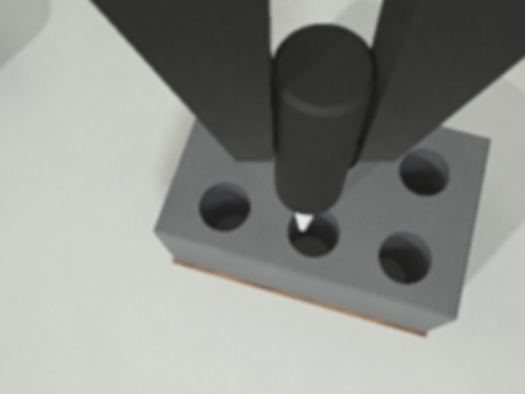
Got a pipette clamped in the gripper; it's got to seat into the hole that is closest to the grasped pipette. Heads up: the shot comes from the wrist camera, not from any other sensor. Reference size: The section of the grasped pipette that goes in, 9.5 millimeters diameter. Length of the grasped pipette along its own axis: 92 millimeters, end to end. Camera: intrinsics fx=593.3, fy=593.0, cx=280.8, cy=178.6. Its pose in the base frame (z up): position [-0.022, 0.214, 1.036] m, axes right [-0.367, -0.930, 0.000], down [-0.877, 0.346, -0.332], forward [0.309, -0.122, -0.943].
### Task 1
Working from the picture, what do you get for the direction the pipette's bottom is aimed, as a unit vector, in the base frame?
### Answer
[0.00, 0.00, -1.00]
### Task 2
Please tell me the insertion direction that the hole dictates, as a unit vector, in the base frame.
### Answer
[0.00, 0.00, -1.00]
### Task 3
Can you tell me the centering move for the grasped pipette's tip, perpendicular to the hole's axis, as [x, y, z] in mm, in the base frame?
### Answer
[-1.4, -3.2, 0.0]
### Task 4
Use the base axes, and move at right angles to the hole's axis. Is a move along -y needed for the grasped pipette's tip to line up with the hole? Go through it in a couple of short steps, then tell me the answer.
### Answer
Move right ≈ 3.5 mm, along [-0.37, -0.93, 0.00]
Move down in the image ≈ 0.1 mm, along [-0.93, 0.37, 0.00]
y: 3.5 × -0.93 + 0.1 × 0.37 = -3.2 mm
Answer: Yes
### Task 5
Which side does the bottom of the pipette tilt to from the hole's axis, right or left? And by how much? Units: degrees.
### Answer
0°
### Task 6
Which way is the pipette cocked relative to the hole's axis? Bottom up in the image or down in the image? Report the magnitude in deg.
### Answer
0°
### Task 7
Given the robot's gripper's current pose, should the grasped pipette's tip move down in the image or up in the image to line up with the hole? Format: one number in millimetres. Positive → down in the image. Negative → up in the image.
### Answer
0.1
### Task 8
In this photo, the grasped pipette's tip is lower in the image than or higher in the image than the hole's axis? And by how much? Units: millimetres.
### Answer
0.1 mm higher
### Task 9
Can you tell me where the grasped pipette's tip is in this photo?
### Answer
(302, 226)
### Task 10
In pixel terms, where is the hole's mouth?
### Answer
(313, 231)
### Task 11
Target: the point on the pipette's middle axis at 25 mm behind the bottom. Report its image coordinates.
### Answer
(306, 201)
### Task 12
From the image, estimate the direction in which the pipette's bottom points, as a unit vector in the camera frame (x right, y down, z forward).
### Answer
[0.00, 0.33, 0.94]
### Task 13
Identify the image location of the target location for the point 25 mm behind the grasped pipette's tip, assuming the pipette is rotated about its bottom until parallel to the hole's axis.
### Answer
(306, 201)
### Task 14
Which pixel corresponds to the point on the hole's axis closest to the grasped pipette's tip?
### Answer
(314, 227)
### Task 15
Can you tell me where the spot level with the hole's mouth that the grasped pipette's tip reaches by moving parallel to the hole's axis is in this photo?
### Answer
(302, 231)
